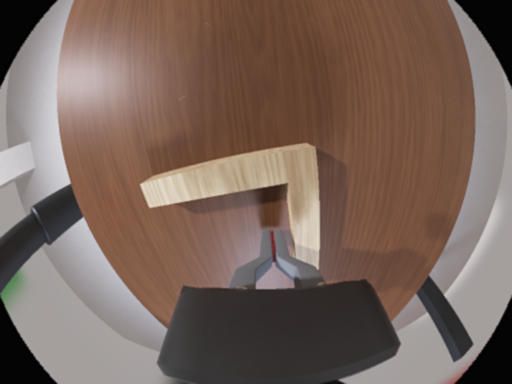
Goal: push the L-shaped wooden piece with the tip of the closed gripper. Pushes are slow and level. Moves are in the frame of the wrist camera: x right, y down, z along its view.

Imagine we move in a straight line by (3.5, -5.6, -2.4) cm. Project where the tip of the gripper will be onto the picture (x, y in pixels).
(328, 155)

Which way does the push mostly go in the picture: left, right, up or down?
up

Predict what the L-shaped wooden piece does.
It slides, and turns counterclockwise by about 35° (seen from above).

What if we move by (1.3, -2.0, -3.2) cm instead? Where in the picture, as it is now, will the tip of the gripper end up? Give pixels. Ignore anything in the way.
(299, 215)

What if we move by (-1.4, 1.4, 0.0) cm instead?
(252, 252)
